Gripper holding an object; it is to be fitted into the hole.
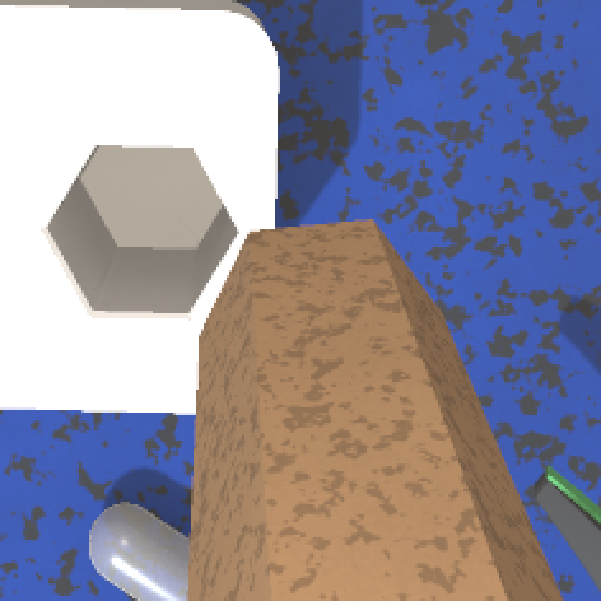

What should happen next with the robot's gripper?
Swing the object's rear end 9.1 degrees toward the viewer, pivoting on its tip. Twist it 7.1 degrees clockwise, as seen from its rear end. Shift the object 31.4 mm to the left and 2.6 mm toward the viewer. Then push it straight in.
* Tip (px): [320, 323]
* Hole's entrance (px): [142, 230]
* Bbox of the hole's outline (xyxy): [51, 146, 233, 314]
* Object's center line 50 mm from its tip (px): [362, 554]
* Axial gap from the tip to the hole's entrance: 43.0 mm
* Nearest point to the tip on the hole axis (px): [119, 302]
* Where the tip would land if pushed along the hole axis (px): [300, 247]
